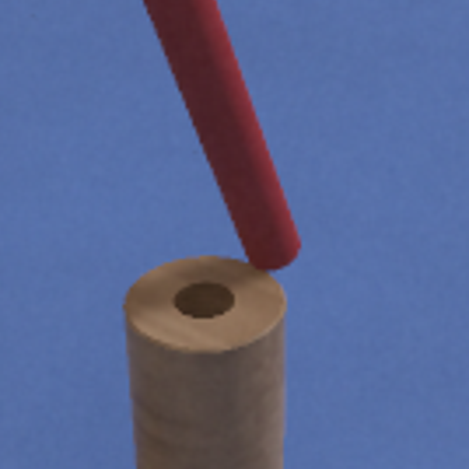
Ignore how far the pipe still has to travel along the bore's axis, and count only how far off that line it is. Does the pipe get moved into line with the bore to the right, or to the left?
left

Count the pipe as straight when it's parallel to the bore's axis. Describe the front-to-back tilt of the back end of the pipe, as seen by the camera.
Leaning toward the camera

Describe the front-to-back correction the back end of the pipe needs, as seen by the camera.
Leaning away from the camera

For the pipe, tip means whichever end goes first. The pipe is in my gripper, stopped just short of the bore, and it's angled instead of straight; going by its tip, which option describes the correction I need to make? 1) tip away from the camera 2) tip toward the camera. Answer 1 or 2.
2

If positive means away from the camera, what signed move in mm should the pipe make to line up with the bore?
-8.9 mm

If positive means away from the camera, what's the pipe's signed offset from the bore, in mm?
+8.9 mm

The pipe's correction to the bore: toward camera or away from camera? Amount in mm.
Toward camera, 8.9 mm.

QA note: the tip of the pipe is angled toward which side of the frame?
Right

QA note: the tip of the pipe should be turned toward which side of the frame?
Left

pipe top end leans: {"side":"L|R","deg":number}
{"side":"L","deg":14}
